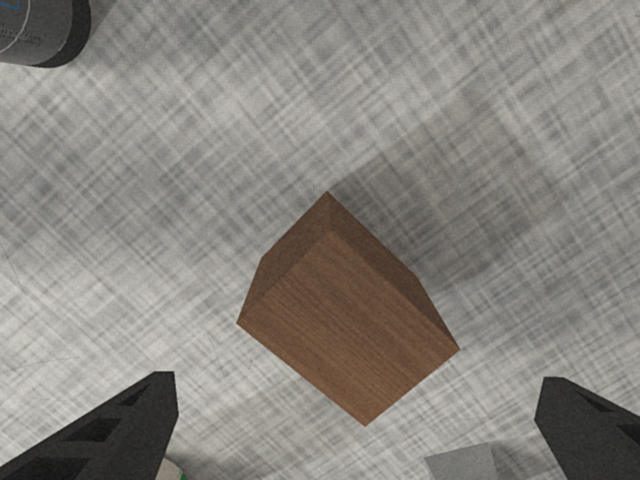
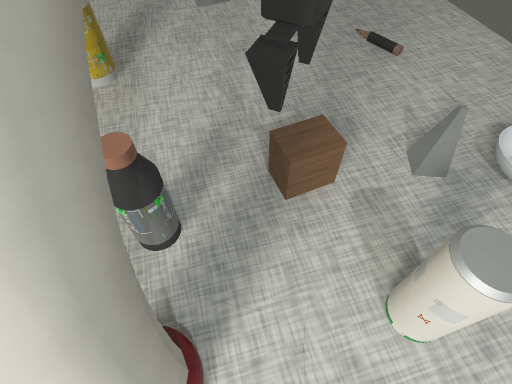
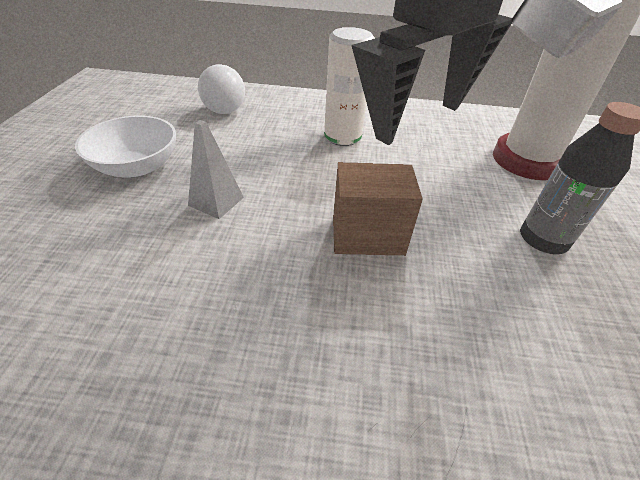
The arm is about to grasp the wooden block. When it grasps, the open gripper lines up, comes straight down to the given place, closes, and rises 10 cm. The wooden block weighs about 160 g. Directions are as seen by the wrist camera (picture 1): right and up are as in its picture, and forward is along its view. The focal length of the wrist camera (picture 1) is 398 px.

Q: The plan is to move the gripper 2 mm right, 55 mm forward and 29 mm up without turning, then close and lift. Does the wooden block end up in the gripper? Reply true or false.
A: false

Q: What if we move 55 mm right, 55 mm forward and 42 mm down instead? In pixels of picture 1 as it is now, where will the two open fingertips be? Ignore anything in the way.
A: [388, 452] and [608, 455]

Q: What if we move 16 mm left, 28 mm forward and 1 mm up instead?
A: [157, 351] and [429, 355]

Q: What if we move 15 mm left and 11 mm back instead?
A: [73, 417] and [489, 423]

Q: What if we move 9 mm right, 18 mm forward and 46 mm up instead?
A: [237, 189] and [535, 195]

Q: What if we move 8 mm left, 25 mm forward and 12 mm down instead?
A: [181, 402] and [462, 406]

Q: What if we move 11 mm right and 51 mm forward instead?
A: [262, 336] and [488, 339]
